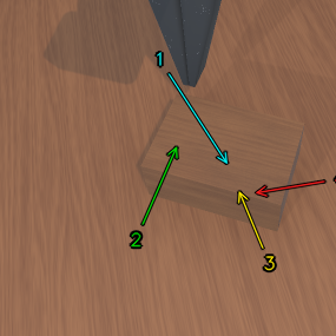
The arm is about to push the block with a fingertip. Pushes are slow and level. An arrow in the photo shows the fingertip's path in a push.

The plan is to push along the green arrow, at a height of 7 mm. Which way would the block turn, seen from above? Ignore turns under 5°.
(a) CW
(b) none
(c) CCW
a
